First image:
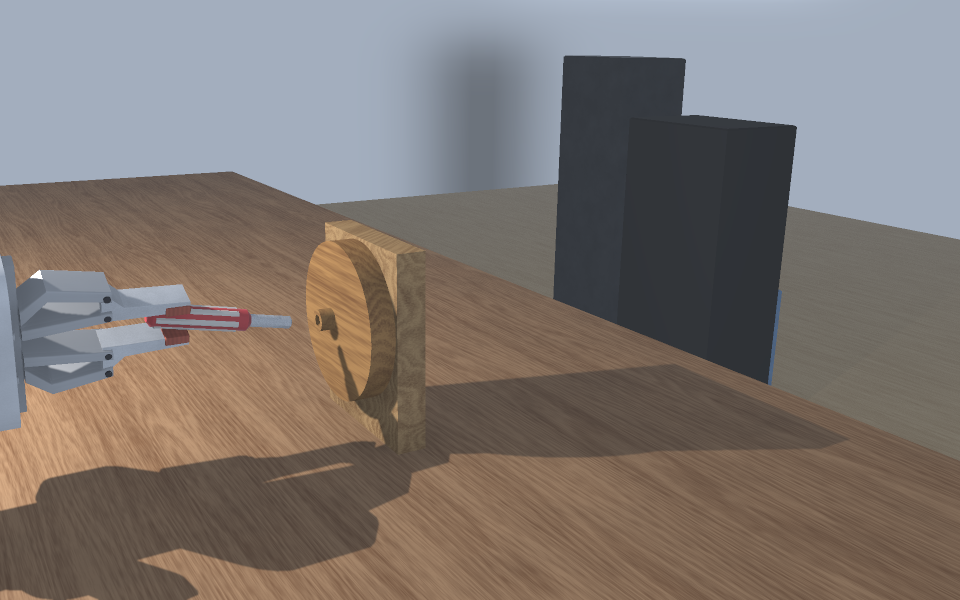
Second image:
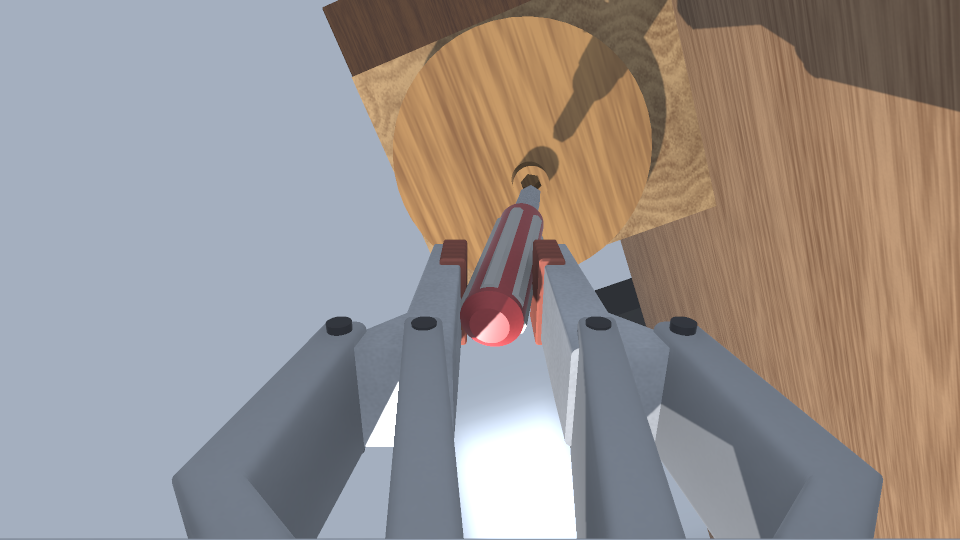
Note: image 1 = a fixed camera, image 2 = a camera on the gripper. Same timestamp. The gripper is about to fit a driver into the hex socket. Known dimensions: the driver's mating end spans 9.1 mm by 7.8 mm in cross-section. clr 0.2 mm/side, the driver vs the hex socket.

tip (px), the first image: (290, 322)
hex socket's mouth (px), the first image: (317, 320)
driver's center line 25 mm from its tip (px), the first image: (256, 320)
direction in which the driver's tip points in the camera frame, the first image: [0.83, 0.06, 0.56]
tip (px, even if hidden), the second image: (530, 195)
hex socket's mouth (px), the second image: (531, 183)
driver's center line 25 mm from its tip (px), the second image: (524, 215)
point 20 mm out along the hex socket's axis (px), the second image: (535, 194)
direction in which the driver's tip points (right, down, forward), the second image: [0.18, -0.43, 0.88]
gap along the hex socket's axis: 21.6 mm
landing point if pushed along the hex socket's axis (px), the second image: (526, 184)
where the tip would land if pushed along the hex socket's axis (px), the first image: (317, 318)
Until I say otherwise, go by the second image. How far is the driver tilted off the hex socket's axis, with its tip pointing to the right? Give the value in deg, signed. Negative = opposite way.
+11
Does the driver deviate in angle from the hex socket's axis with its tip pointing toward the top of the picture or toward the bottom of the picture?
up
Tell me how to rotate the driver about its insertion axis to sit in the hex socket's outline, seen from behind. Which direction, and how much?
Counterclockwise, 21 degrees
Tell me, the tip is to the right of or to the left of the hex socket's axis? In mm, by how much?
2.2 mm left
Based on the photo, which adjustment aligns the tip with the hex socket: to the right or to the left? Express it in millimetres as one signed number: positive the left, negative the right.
-2.2
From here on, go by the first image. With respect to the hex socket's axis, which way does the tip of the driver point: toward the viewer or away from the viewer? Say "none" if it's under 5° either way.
none
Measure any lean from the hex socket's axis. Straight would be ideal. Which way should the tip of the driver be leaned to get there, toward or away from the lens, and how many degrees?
Toward the lens, 3°
